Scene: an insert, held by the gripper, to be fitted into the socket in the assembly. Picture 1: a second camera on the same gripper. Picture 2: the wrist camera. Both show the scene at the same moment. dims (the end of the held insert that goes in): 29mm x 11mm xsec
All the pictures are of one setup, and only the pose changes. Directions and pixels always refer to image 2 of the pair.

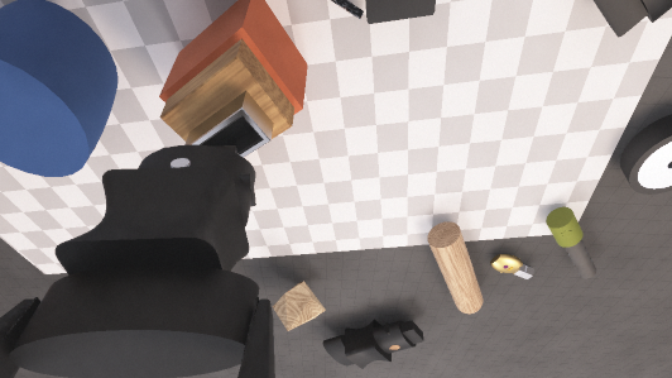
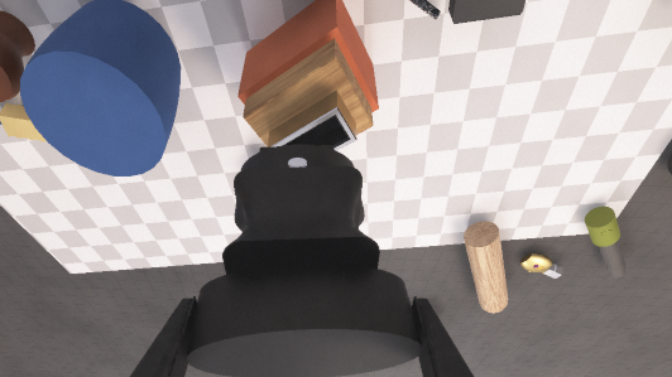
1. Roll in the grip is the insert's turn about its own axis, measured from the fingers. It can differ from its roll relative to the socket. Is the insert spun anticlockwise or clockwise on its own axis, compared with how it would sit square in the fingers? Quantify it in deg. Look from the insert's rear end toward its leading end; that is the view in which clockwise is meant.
0°
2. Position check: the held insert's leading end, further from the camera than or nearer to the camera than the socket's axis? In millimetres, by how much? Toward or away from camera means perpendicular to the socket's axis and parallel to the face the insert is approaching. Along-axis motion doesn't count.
4 mm nearer
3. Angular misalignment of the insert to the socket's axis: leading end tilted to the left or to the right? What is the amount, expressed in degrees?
3° left
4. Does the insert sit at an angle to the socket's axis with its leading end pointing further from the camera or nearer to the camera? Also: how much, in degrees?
9° further
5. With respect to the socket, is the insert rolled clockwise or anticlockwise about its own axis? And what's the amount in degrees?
32° clockwise
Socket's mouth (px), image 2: (311, 144)
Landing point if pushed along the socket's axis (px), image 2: (298, 135)
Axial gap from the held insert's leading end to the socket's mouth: 16 mm

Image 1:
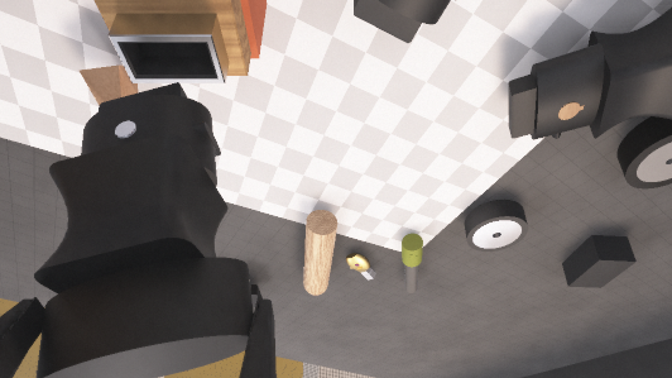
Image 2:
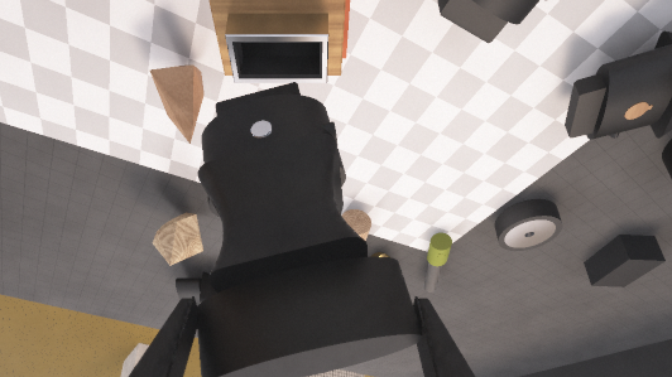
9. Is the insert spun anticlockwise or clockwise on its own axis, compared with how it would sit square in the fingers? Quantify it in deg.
8° anticlockwise
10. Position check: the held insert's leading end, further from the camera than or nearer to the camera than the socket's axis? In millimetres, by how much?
6 mm further
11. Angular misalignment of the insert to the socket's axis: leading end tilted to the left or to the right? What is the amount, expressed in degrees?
11° left
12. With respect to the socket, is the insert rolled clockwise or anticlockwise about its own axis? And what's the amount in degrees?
8° anticlockwise
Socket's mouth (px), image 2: (278, 61)
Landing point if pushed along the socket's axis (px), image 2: (262, 75)
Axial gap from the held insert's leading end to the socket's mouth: 16 mm

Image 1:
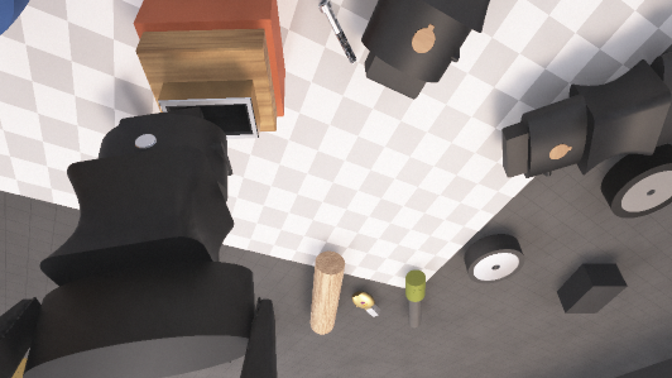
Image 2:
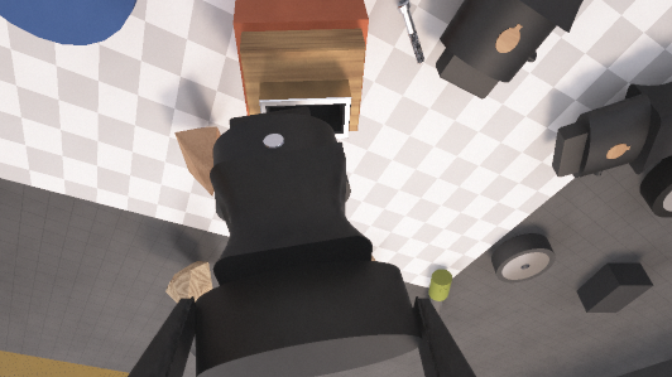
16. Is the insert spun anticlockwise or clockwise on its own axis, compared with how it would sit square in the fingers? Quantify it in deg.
3° anticlockwise
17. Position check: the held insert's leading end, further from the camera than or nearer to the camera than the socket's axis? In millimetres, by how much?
5 mm nearer
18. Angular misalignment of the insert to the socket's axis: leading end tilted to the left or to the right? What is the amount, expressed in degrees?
6° left
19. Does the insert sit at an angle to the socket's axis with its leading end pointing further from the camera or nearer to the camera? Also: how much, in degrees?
0°
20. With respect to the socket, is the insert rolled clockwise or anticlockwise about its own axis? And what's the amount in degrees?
3° anticlockwise
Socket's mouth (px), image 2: (306, 120)
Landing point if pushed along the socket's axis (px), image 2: (271, 108)
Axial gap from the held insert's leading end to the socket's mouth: 11 mm
